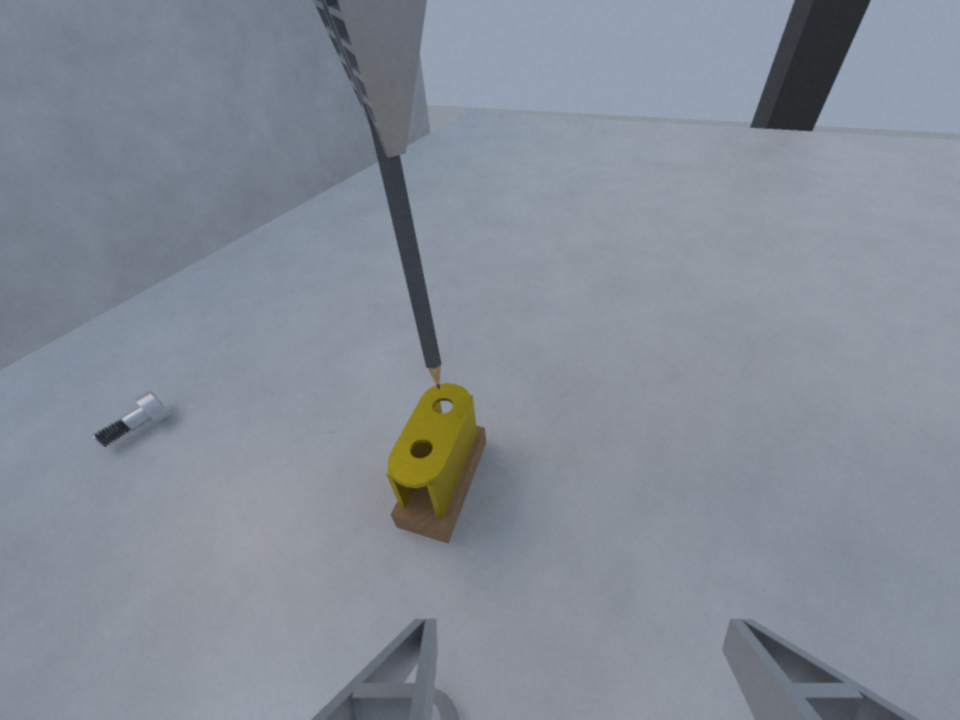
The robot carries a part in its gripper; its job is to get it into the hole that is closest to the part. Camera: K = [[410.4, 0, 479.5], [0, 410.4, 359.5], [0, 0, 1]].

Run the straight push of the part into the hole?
Not yet. Swing the part's top 5 degrees towards the camera, pivoting on its bottom. Move the part 2 mm towards the camera. Then slide it straight in.

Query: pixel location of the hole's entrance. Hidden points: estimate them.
[442, 405]

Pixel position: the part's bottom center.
[438, 388]

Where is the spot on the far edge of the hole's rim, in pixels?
[441, 397]

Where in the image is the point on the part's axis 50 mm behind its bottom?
[421, 306]

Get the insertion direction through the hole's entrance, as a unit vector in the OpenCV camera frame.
[0.07, 0.72, 0.69]

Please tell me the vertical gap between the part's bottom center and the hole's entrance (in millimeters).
11 mm

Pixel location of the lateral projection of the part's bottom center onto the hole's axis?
[439, 391]

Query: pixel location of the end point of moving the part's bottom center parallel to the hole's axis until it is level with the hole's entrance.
[441, 403]

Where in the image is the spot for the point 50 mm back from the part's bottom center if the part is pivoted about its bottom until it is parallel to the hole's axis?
[423, 311]
